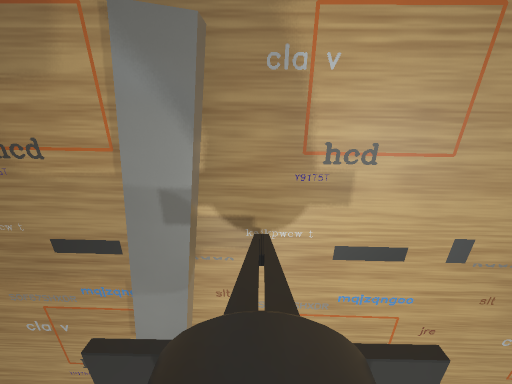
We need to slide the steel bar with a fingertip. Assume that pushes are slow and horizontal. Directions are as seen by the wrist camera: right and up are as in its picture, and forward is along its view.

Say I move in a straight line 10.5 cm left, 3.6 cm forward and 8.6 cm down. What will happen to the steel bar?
It slides, and turns clockwise by about 15° (seen from above).
